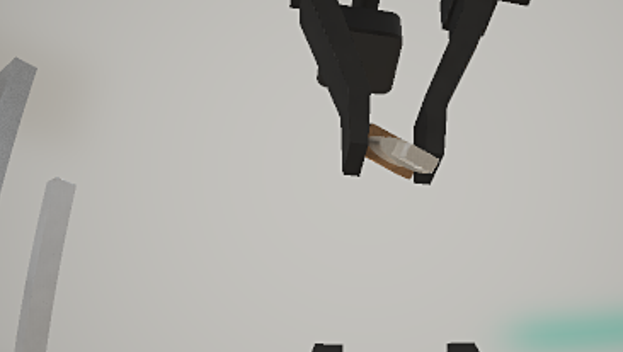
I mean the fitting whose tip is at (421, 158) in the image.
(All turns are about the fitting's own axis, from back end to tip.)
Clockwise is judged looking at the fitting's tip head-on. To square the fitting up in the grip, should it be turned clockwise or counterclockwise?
Counterclockwise
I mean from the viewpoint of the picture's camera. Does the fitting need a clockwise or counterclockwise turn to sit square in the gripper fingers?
Counterclockwise
